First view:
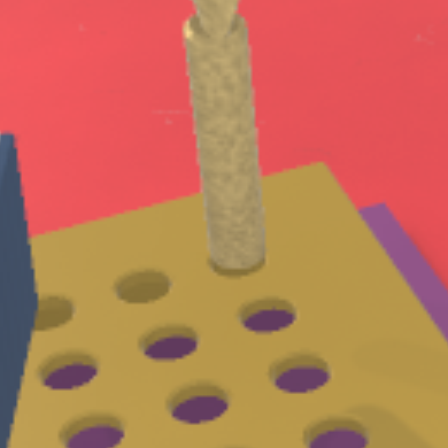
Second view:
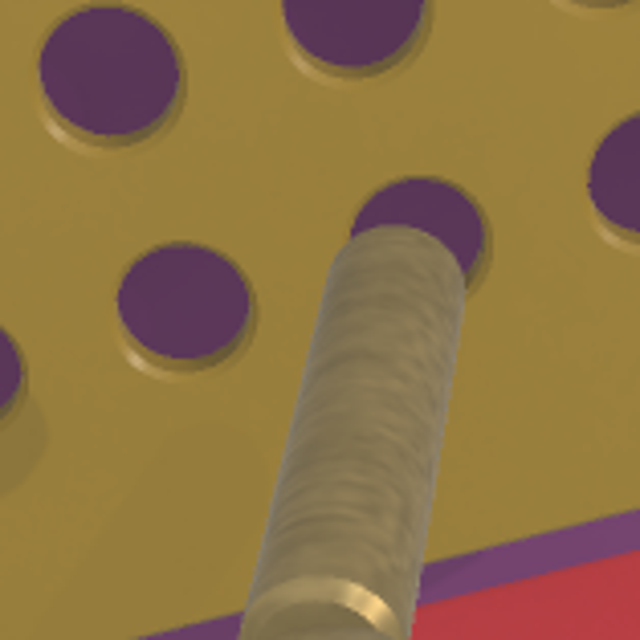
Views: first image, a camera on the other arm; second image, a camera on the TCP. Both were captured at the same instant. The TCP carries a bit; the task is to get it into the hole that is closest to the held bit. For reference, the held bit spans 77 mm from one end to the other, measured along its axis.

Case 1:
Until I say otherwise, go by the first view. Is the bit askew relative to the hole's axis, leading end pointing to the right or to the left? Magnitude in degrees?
Left, 2°

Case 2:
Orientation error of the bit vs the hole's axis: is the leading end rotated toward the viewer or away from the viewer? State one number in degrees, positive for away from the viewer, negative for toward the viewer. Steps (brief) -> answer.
If it were straight, the bit would be seen about 55° from end-on
It's seen about 47° from end-on
Its back end leans 55 - 47 = 8° toward the viewer, so its leading end points away from the viewer
Answer: +8

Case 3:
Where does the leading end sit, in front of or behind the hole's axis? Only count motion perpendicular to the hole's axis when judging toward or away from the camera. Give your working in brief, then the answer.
The first view: leading end at (238, 253), hole at (268, 312)
The second view: leading end at (397, 285), hole at (417, 248)
Let g be the gap along the axis, d the offset away from the first view's camera, and s the offset to the right in the first view
s ≈ -2.7 mm
In the first view it looks 7.7 mm out along the axis: 0.8 g + 0.6 d = 7.7
In the second view it looks -1.3 mm across the axis (right is positive): 0.99 d - 0.11 s = -1.3
Solving: g = 10.8 mm, d = -1.6 mm
Answer: In front
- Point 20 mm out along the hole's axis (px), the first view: (250, 182)
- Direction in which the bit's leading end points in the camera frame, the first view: [0.01, 0.70, 0.72]
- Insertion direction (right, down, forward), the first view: [0.06, 0.79, 0.61]
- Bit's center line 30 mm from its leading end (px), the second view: (333, 598)
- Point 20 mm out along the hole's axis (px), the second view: (439, 415)
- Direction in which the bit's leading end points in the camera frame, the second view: [0.11, -0.65, 0.75]
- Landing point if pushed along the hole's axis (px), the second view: (387, 201)
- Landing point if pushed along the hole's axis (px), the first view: (248, 322)
